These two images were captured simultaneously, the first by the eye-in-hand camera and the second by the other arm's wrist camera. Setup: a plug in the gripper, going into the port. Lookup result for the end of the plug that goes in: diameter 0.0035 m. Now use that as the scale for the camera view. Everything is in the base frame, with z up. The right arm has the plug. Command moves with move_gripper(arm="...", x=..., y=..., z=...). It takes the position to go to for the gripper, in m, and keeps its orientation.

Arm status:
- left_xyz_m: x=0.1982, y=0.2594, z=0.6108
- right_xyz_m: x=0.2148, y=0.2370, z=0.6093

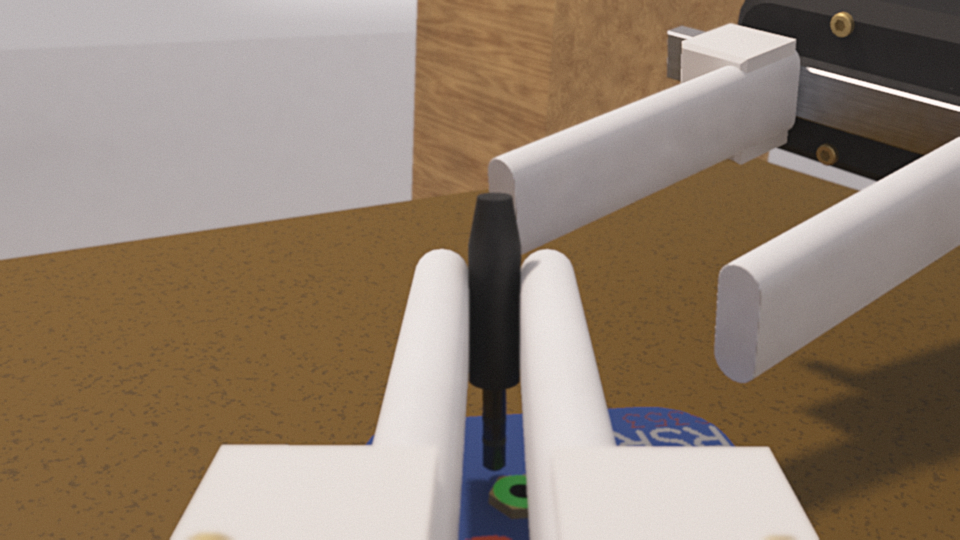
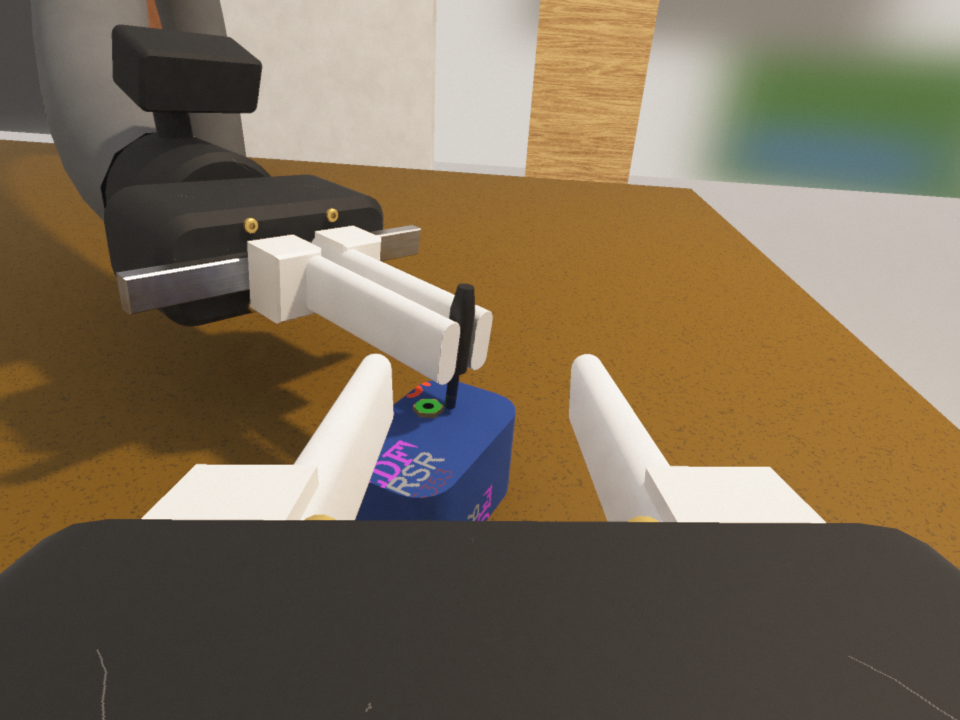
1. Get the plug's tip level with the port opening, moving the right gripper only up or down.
move_gripper(arm="right", x=0.2148, y=0.2370, z=0.6091)
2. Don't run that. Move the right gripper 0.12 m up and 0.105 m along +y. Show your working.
Now at x=0.2148, y=0.2370, z=0.6093
Move by x=0.0000, y=0.1050, z=0.1200
x: 0.2148 + 0.0000 = 0.2148
y: 0.2370 + 0.1050 = 0.3420
z: 0.6093 + 0.1200 = 0.7293
Answer: move_gripper(arm="right", x=0.2148, y=0.3420, z=0.7293)
